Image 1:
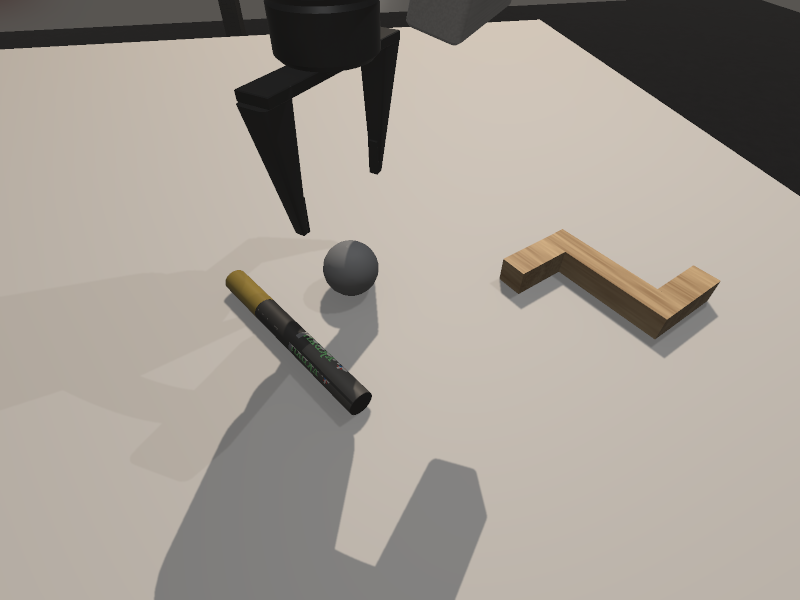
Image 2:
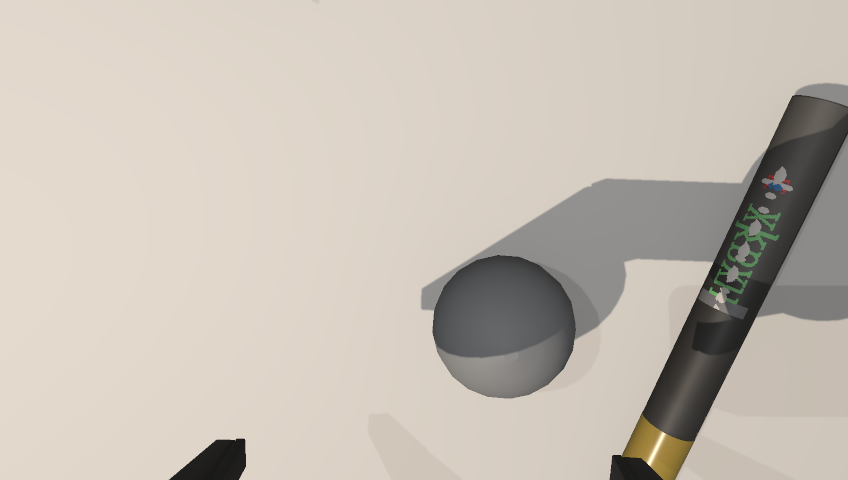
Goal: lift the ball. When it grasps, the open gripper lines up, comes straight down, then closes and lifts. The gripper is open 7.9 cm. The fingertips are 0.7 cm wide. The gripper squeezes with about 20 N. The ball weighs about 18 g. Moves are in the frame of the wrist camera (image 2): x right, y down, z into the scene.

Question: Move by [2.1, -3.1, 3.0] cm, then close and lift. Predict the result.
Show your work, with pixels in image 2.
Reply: Open fingertips: [359, 297] and [655, 309]
Their height above the table: 2.2 cm
Way in: clear.
The fingers overlap it by 1.6 cm from their tips.
Width at the pads: 3.6 cm
Once gripped, the pads press on it about 20° from head-on.
Weight: about 18 g
Center of mass: [503, 326], 0.7 cm horizontally from the middle of where it's gripped
The pads can hold that.
Answer: It's held firmly, and lifts cleanly.
